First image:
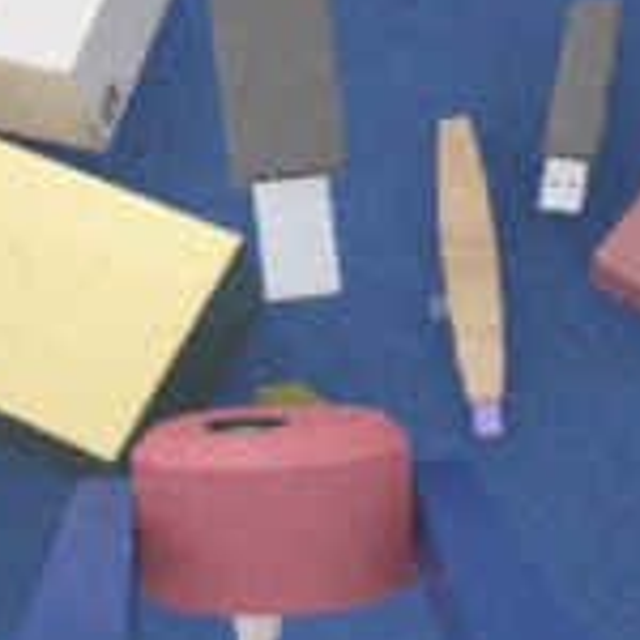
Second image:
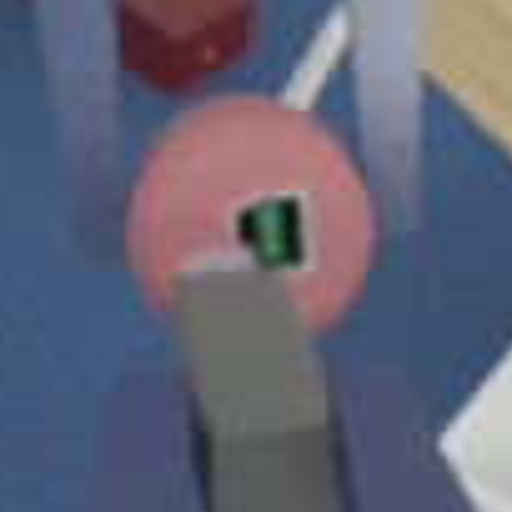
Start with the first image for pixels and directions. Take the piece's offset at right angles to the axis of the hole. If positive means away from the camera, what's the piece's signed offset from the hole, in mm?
+2 mm

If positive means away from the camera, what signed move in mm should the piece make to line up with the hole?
-2 mm

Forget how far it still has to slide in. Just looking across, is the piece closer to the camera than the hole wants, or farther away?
farther away

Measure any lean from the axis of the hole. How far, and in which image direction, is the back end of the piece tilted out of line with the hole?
4° to the left

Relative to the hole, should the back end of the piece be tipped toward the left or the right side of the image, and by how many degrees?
Toward the right side, 4 degrees

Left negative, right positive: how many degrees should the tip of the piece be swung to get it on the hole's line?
-4°

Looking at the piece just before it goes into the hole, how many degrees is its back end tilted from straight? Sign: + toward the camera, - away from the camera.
-4°

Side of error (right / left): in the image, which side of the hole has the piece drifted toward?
Right
